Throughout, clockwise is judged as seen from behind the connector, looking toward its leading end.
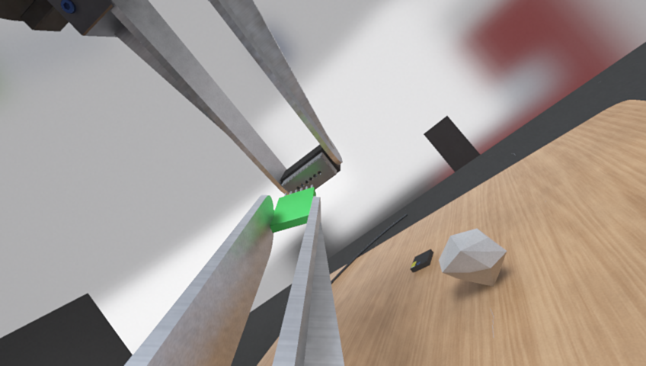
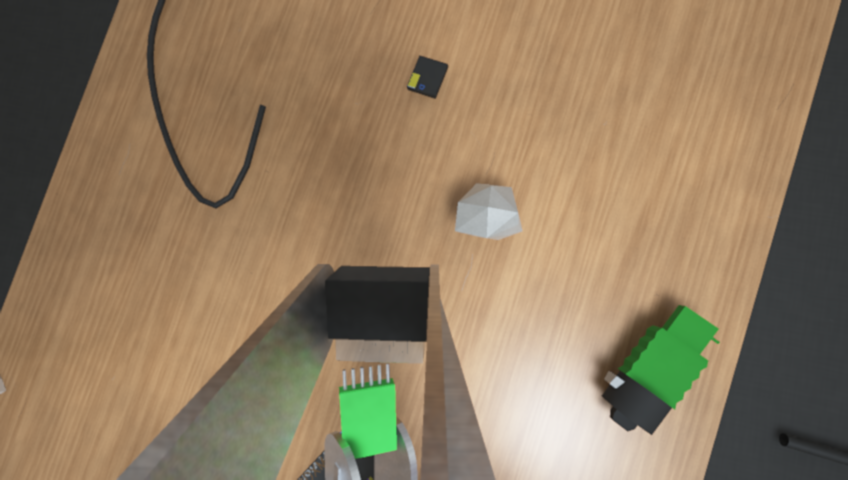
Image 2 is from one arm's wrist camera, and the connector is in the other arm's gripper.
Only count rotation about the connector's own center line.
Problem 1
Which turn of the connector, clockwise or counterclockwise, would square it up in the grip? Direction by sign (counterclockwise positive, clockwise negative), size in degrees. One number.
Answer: -19.1

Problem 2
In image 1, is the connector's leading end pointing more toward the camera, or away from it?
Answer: away

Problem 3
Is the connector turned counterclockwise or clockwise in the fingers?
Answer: counterclockwise
